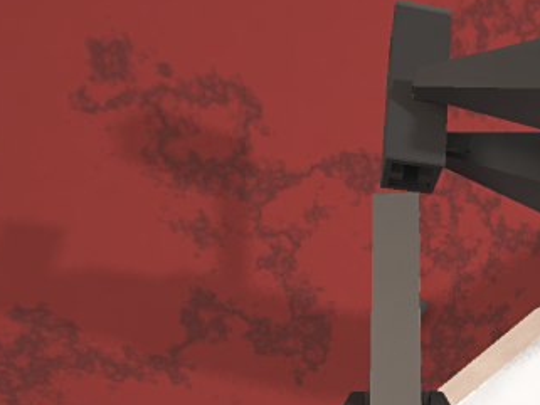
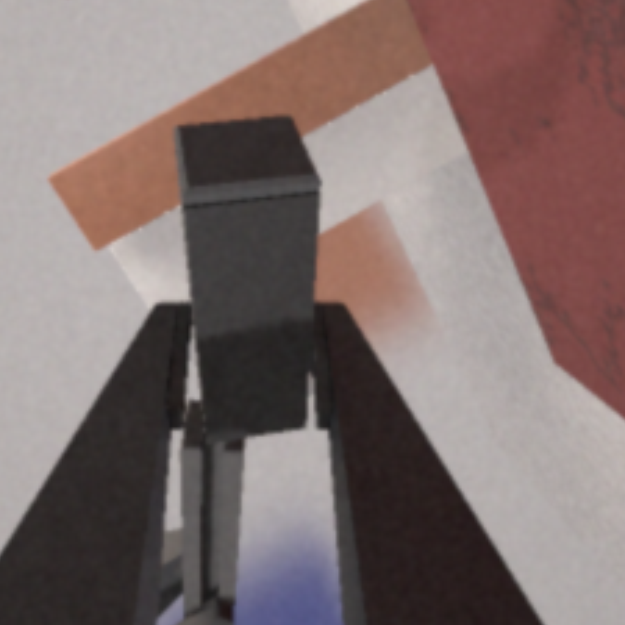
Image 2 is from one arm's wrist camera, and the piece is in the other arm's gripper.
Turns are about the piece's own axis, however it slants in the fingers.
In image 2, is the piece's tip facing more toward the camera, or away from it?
toward

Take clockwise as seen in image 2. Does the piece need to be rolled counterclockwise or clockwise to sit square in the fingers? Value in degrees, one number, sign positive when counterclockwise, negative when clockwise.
4
